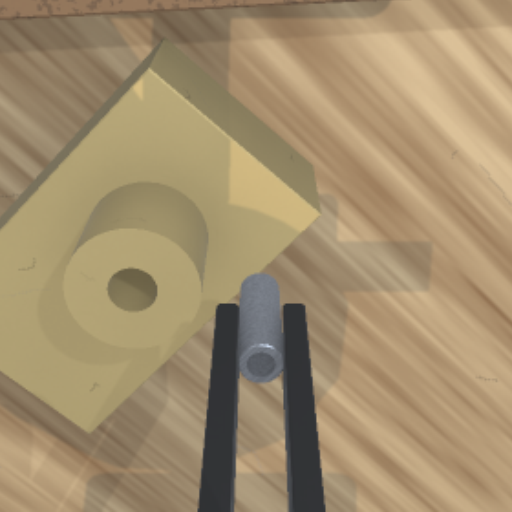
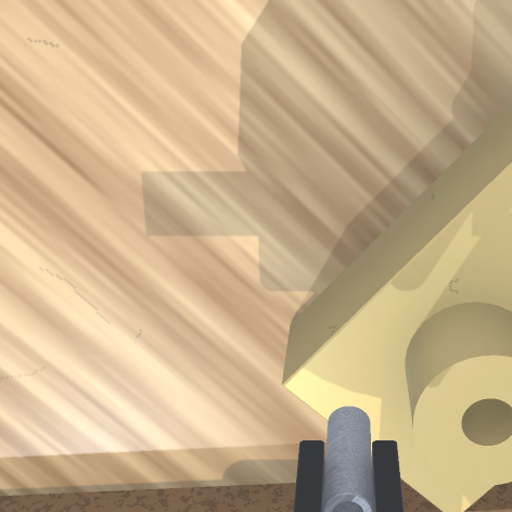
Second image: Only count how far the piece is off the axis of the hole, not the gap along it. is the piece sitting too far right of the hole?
no

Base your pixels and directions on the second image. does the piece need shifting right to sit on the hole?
yes
